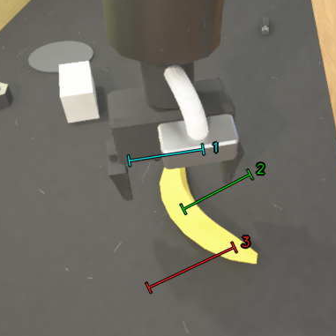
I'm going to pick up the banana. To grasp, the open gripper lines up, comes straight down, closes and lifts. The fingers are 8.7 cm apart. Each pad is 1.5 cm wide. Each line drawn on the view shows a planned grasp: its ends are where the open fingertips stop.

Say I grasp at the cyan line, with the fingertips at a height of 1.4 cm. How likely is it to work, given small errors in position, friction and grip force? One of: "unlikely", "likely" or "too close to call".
unlikely
